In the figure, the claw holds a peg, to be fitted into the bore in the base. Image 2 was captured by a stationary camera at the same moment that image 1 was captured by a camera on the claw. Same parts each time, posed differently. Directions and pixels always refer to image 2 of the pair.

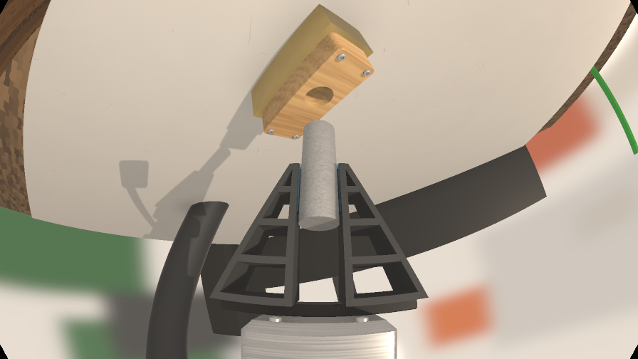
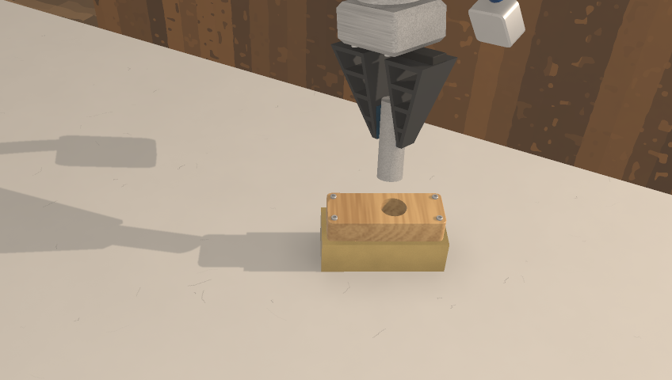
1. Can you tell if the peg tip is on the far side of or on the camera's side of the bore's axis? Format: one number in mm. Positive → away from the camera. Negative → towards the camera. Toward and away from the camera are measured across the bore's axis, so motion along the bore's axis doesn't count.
+3.7
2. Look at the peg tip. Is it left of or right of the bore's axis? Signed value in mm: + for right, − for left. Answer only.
-6.0
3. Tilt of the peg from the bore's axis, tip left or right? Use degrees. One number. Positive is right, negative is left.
+3
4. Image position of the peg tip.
(389, 176)
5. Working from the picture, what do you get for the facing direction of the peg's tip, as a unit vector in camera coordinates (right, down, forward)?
[-0.03, 0.92, 0.40]

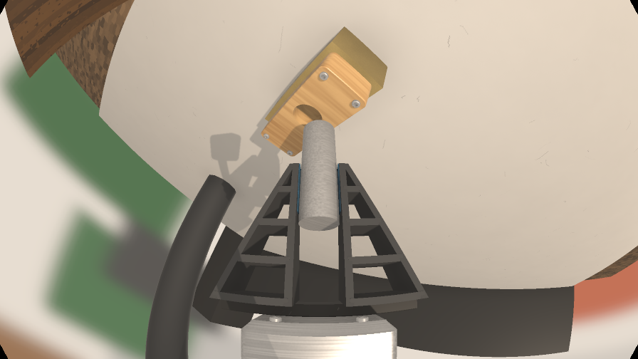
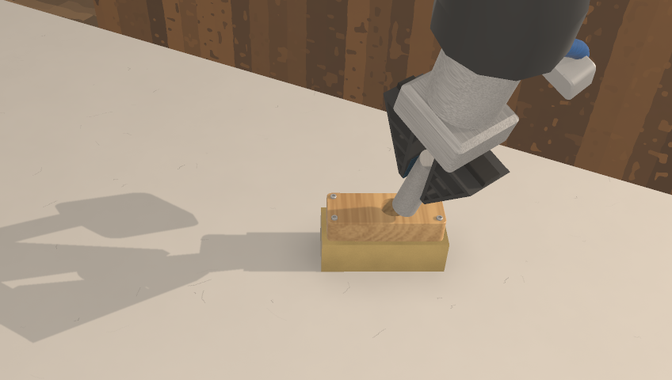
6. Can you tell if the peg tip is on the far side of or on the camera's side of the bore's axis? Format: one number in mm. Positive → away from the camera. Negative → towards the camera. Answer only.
-8.5
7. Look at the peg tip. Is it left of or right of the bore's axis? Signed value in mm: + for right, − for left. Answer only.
+8.6
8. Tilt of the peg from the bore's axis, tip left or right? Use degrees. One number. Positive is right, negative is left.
-14
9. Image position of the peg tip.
(404, 205)
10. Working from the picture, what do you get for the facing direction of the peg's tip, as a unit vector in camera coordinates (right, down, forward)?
[-0.24, 0.54, 0.80]

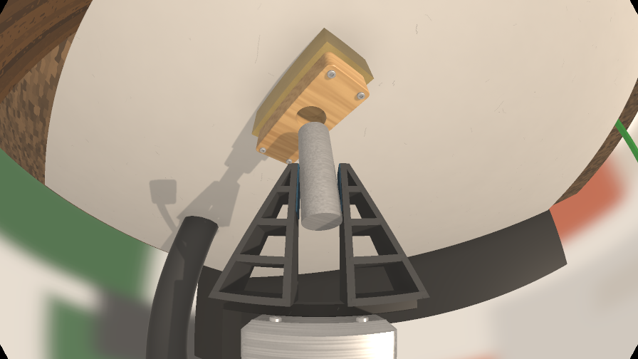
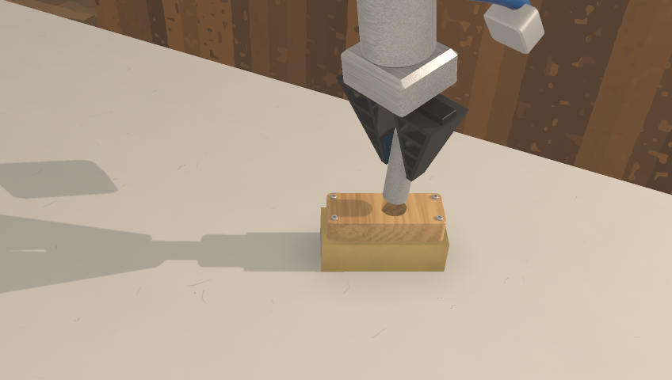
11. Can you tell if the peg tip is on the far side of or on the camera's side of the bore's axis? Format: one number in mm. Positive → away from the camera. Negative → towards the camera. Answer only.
-1.9
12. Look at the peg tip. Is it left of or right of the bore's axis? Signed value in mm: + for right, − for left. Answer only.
+0.3
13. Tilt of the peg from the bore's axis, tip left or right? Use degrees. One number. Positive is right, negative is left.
-3
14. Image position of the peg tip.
(395, 195)
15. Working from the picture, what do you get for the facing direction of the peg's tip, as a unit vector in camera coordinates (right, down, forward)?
[-0.09, 0.74, 0.66]

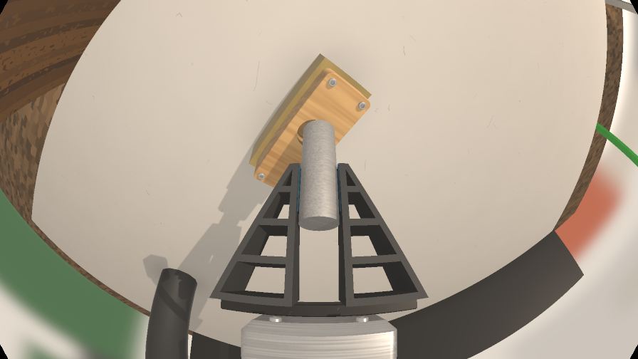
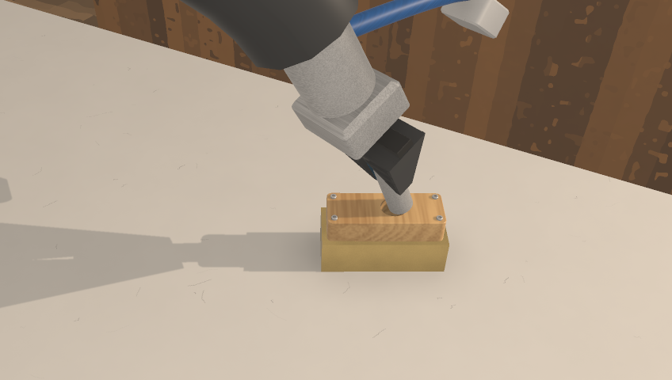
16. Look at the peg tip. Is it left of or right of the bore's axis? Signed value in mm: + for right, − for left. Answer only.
+5.4
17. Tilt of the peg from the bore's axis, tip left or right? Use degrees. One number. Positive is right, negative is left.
+18
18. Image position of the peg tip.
(400, 204)
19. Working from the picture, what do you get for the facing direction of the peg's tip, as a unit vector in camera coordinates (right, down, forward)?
[0.30, 0.62, 0.73]

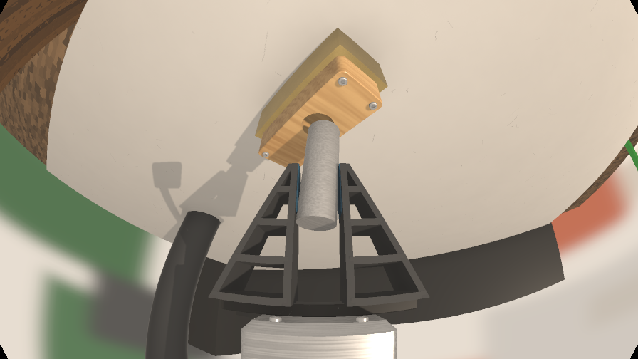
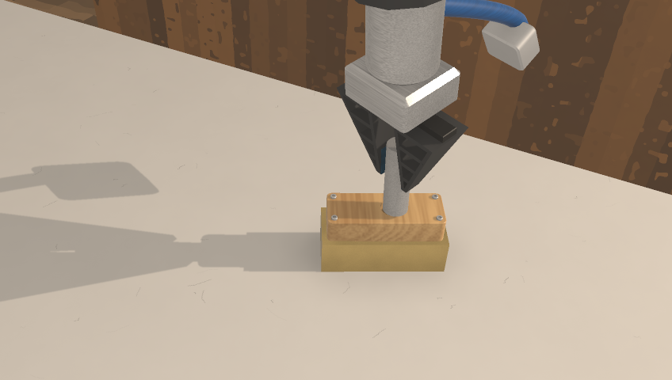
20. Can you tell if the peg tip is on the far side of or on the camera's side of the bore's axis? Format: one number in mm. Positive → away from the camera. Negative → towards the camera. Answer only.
-4.3
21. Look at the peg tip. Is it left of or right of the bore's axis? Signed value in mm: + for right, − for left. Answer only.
+1.5
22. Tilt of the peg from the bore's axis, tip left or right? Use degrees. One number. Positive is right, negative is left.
+2
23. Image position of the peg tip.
(395, 208)
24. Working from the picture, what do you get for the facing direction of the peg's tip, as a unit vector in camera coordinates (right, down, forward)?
[0.00, 0.78, 0.63]
